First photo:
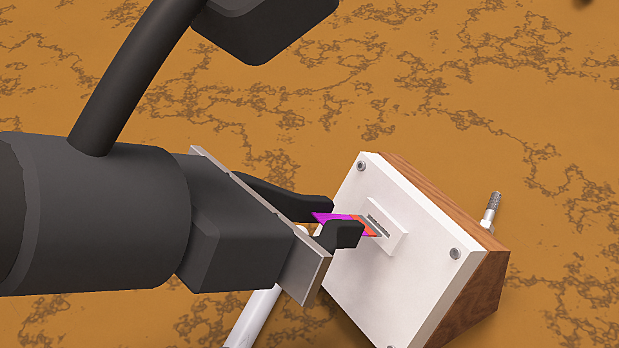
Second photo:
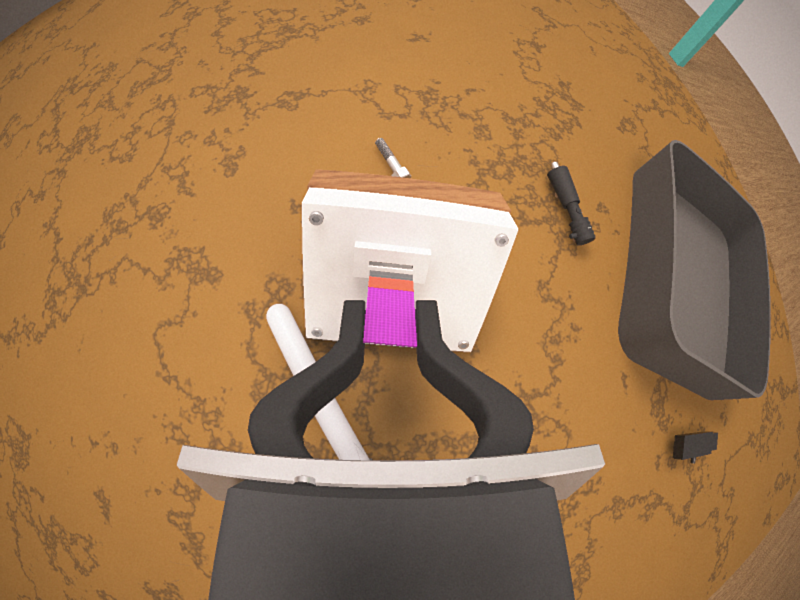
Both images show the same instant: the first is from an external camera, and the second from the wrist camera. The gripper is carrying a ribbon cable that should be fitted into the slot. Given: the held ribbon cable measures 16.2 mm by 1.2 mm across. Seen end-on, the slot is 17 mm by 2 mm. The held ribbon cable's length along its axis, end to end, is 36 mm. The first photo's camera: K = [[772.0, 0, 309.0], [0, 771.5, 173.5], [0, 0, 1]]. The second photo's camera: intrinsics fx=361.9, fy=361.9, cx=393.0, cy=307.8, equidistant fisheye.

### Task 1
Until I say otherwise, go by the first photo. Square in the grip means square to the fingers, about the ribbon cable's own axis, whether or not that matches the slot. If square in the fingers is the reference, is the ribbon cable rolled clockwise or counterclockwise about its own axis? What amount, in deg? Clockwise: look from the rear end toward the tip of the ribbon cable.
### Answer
7° clockwise
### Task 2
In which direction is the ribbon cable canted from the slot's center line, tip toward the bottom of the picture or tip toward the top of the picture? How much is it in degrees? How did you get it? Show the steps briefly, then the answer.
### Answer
Tip at (371, 226)
30 mm back along its center line: (329, 223)
If it were straight, that would be at (329, 224)
The difference has a component of 0.7 px toward the top of the picture
At about 2.19 px/mm, that's 0.7 / 2.19 = 0.3 mm
Its rear end leans asin(0.3 / 30) = 1° that way, so its tip points toward the bottom of the picture
Final answer: 1° down
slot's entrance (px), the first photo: (378, 226)
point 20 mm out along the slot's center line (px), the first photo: (351, 225)
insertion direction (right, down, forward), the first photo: [0.69, 0.07, 0.72]
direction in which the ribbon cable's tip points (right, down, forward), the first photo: [0.69, 0.08, 0.72]
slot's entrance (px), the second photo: (391, 265)
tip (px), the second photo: (391, 273)
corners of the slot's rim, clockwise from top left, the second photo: (369, 261), (413, 266), (412, 270), (368, 265)
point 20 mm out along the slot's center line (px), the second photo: (390, 299)
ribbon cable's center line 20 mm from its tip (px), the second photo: (390, 309)
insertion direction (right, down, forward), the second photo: [0.00, -0.67, 0.74]
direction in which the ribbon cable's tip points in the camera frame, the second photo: [0.00, -0.66, 0.75]
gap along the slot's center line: 5.0 mm
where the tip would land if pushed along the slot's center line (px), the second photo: (391, 266)
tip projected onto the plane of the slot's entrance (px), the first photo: (378, 226)
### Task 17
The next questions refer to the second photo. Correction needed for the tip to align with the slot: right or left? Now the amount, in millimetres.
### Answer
0.1 mm left
